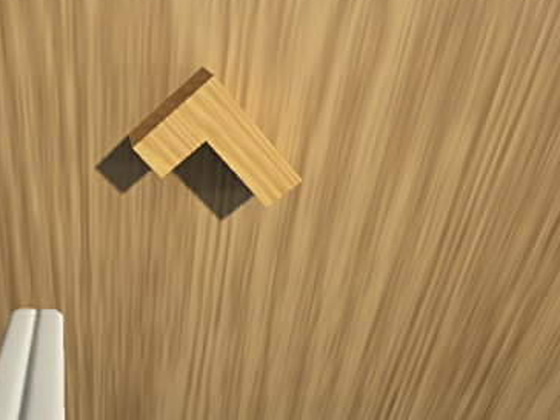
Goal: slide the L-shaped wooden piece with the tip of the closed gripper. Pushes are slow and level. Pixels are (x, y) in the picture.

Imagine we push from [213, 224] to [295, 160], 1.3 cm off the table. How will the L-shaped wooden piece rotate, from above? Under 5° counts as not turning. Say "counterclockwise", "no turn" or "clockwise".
counterclockwise
